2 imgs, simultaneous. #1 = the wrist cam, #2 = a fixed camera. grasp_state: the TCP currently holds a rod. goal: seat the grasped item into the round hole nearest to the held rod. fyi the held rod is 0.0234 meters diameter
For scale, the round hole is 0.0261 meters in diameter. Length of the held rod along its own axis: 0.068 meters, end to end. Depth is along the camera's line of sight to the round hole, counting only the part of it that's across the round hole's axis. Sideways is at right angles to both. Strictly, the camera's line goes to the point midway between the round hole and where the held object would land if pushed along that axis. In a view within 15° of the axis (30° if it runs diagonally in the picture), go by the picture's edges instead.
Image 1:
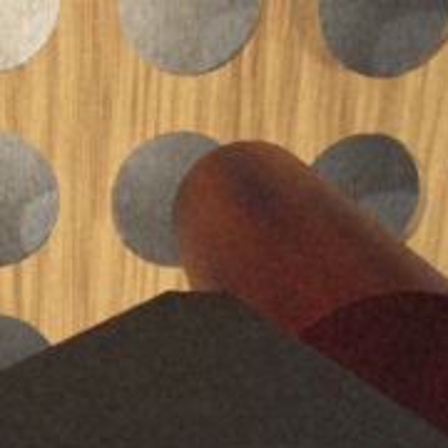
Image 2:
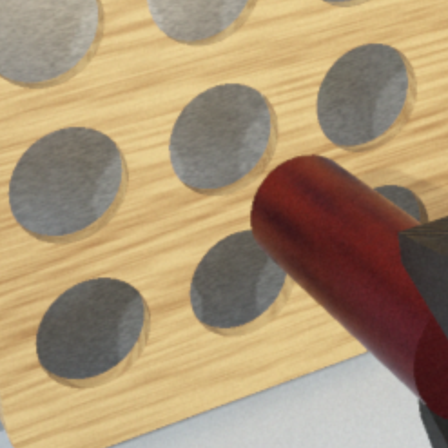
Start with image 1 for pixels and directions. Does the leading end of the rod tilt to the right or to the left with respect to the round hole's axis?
Right
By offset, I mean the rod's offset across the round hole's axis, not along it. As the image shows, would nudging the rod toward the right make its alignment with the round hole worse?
Yes
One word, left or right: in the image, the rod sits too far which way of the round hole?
right
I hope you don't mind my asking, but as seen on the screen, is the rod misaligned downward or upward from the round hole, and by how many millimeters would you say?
Upward, 4 mm
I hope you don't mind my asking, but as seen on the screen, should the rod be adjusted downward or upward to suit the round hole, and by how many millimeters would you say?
Downward, 4 mm
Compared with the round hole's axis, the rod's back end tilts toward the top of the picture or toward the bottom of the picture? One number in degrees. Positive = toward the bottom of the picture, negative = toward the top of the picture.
1.3
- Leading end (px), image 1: (245, 216)
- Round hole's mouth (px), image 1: (178, 201)
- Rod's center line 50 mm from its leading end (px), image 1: (330, 339)
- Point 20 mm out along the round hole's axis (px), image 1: (197, 226)
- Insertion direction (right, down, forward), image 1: [-0.05, -0.40, 0.91]
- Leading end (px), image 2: (303, 209)
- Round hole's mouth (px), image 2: (224, 140)
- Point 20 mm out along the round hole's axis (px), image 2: (262, 173)
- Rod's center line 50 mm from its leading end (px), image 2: (422, 307)
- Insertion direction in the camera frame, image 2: [-0.42, -0.23, 0.88]
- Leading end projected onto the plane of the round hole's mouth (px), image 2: (244, 158)
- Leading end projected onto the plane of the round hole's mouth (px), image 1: (208, 180)
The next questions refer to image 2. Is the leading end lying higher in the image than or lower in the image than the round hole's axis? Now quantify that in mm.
0 mm
